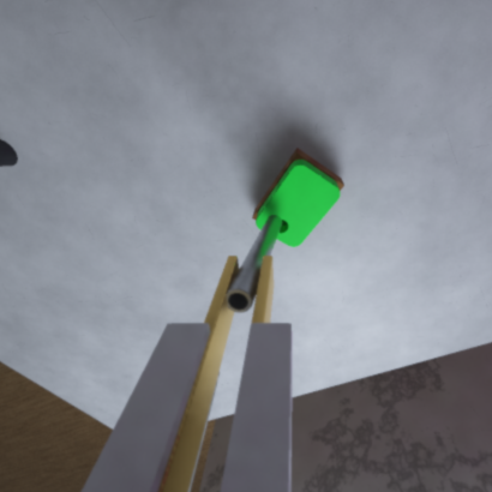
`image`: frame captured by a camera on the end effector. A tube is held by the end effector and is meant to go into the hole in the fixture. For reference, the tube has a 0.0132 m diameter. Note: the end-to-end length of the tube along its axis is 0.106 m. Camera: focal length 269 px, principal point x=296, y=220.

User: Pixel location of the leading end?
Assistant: x=274, y=222
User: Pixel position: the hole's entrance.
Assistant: x=280, y=226
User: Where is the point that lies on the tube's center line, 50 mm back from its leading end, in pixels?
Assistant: x=262, y=248
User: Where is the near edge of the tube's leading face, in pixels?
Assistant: x=275, y=214
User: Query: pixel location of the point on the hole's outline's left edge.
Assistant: x=272, y=225
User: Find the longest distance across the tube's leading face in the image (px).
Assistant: 16 px
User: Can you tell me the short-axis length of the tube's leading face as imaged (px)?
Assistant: 15 px
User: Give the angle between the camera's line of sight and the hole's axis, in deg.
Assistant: 30.3 degrees
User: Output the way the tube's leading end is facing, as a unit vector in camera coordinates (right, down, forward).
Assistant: [0.08, -0.33, 0.94]
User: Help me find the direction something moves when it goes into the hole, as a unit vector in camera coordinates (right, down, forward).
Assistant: [0.00, -0.48, 0.87]
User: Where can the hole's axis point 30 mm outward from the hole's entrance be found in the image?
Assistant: x=278, y=246
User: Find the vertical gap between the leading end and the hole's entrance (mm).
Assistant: 6 mm
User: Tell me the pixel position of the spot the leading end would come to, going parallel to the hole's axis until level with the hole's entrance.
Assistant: x=274, y=218
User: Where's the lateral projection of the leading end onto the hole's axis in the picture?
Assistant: x=280, y=230
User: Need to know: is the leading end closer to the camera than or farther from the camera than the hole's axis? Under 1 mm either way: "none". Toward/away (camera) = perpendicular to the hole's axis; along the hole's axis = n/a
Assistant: Closer
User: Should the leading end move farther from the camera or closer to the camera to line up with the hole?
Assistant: Farther
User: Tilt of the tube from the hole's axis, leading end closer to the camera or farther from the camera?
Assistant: Farther
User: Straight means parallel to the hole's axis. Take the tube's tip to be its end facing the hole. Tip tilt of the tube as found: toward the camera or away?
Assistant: As found, the tip is tilted 8.7° away from the camera.
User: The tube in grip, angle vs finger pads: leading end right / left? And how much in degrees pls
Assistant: Right, 4.4 degrees
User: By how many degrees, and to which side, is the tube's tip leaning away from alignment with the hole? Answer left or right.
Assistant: 5.7 degrees, right
